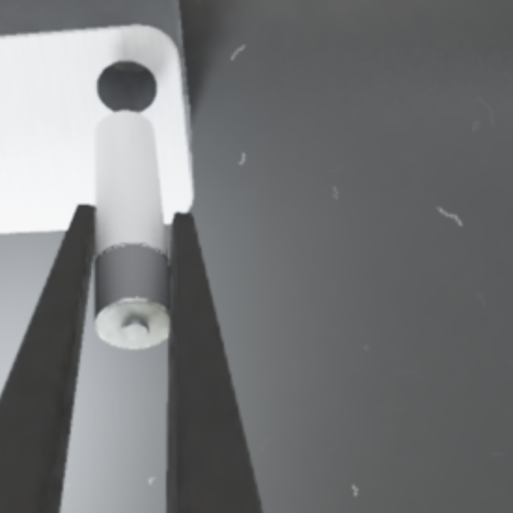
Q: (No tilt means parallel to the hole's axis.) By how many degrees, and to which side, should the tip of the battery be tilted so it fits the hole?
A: 6° to the right
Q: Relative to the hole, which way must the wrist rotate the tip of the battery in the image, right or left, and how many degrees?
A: Right, 6 degrees
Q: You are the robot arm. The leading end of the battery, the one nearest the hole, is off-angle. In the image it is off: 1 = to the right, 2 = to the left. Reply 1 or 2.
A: 2
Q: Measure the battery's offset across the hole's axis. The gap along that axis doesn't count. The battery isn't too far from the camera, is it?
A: Yes, it is.
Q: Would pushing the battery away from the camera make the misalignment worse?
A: Yes
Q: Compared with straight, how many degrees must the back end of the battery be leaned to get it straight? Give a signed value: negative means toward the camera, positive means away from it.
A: -10°
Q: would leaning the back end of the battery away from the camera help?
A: no
